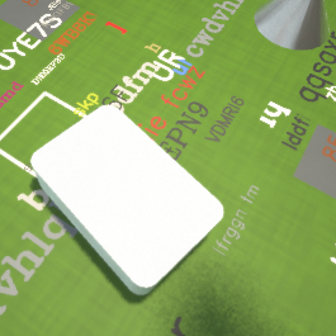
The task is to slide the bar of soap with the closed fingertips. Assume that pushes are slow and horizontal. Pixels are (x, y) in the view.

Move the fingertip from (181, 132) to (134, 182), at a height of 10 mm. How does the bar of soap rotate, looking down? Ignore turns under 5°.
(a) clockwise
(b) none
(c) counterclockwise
b
